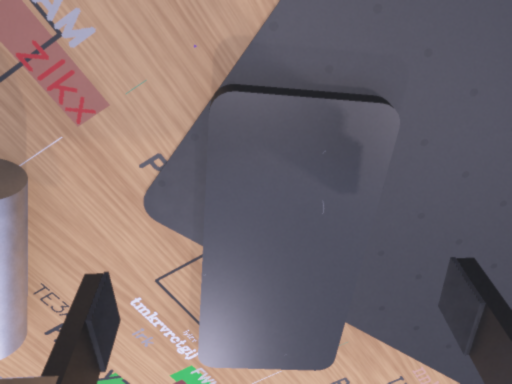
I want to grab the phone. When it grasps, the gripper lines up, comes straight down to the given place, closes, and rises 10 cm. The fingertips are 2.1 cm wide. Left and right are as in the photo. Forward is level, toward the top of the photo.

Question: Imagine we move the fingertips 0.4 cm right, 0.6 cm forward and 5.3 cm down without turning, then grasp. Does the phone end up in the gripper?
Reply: Yes.

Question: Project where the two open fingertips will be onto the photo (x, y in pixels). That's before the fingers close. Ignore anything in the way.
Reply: [151, 194] and [405, 185]

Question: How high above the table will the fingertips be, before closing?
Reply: 0.4 cm
